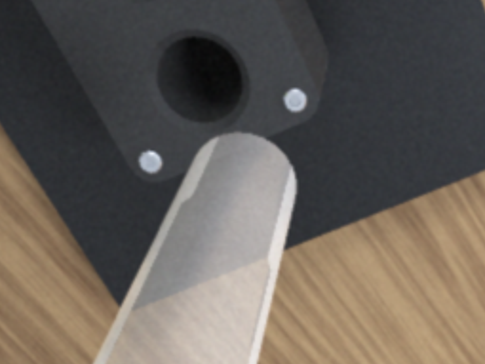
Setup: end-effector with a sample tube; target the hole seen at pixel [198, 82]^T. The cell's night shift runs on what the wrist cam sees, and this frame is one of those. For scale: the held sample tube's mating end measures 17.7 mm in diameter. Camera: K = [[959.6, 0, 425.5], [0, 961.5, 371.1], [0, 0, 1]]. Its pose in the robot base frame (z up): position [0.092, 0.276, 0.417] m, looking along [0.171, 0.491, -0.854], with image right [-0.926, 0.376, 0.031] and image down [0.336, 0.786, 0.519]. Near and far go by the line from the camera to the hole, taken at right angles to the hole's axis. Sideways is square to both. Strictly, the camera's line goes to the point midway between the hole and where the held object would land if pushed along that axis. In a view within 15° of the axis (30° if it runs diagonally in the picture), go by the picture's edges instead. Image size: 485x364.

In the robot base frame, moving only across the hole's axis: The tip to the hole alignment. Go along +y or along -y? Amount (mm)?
6.8 mm -y

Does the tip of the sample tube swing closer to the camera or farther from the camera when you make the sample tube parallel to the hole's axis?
farther

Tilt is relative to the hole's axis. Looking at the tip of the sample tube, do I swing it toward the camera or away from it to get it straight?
Away

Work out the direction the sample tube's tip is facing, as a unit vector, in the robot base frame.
[-0.02, -0.03, -1.00]

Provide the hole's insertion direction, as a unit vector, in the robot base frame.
[0.00, 0.00, -1.00]

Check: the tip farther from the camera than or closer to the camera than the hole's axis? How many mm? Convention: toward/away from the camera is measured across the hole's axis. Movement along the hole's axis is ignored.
10.5 mm closer

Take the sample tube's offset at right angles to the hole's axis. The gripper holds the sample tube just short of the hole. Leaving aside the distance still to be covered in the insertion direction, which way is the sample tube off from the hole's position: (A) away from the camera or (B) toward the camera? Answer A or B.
B

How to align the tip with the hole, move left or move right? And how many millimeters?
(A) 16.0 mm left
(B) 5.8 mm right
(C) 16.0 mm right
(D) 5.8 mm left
A

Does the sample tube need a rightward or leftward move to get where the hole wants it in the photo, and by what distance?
Leftward, 16.0 mm

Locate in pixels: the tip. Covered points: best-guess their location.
(244, 181)

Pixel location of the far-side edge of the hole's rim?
(180, 119)

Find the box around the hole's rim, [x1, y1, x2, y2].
[155, 38, 241, 125]

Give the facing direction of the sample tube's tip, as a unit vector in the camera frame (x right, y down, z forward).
[-0.02, -0.55, 0.84]

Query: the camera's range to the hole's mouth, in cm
23.4 cm

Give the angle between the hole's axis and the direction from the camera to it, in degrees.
18

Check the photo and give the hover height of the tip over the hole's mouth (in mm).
65.9

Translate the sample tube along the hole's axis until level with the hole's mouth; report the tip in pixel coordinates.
(282, 80)

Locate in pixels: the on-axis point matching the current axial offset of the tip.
(131, 185)

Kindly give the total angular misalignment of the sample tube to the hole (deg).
2
